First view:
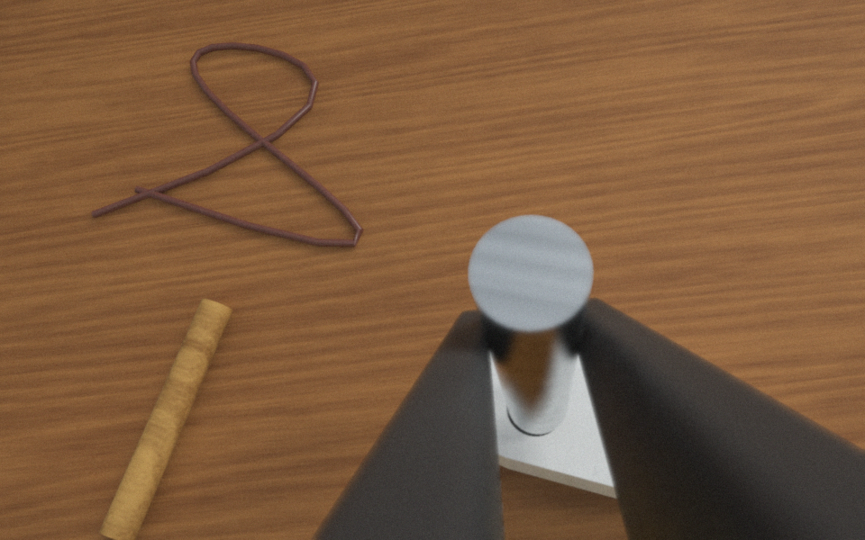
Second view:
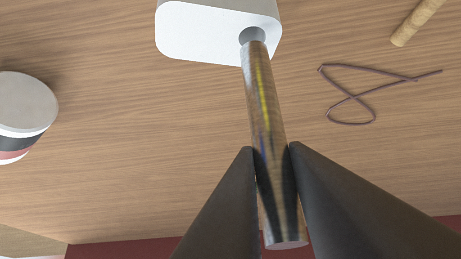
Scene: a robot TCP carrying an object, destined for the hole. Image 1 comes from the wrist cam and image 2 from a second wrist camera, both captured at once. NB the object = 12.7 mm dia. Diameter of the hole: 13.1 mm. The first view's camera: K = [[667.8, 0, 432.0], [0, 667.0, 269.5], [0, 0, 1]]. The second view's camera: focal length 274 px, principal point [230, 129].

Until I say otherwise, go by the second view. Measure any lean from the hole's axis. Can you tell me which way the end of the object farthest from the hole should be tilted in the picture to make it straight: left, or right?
Left

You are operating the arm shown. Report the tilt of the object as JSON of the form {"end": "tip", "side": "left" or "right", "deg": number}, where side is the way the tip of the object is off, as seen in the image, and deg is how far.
{"end": "tip", "side": "left", "deg": 2}

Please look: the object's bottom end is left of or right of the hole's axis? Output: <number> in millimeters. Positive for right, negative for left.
-0.2

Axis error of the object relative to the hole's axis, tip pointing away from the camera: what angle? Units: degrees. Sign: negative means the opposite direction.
-1

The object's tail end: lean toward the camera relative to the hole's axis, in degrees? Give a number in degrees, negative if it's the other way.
-1

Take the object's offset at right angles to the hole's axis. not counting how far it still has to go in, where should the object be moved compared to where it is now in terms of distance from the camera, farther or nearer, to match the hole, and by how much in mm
farther, 0.9 mm
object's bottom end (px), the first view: [537, 404]
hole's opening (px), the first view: [534, 407]
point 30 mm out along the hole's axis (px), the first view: [538, 383]
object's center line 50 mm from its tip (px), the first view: [534, 347]
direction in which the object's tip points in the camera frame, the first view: [0.15, 0.35, 0.92]
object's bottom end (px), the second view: [253, 51]
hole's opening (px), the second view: [252, 38]
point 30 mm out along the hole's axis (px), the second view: [258, 85]
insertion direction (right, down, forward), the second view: [-0.04, -0.84, 0.55]
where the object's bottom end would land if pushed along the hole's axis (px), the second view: [251, 36]
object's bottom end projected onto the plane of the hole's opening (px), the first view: [536, 411]
